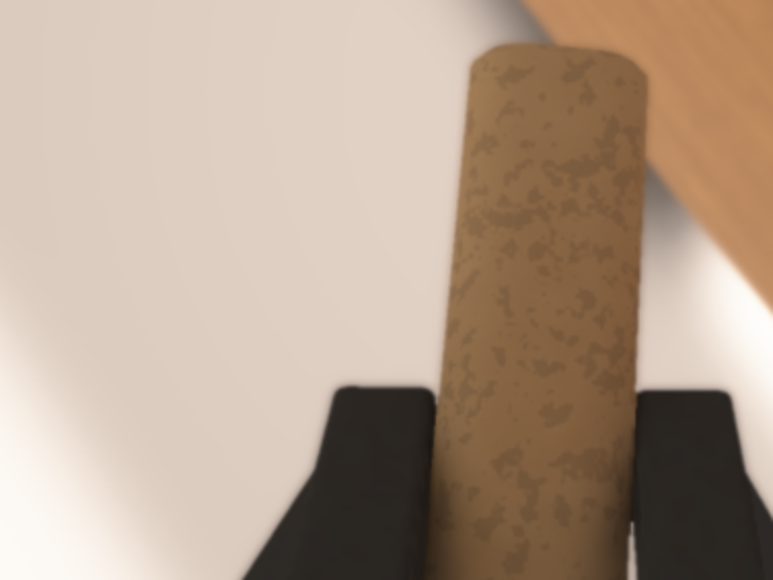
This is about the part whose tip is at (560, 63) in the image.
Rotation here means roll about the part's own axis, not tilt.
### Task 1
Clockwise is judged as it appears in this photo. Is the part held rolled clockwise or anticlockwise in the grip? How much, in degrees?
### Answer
clockwise, 4°
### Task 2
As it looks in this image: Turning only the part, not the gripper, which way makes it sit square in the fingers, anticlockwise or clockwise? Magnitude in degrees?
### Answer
anticlockwise, 4°
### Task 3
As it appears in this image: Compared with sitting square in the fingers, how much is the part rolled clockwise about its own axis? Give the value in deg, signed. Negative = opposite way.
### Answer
4
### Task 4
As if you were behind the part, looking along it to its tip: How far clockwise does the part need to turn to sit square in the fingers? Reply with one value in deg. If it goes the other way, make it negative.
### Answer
-4
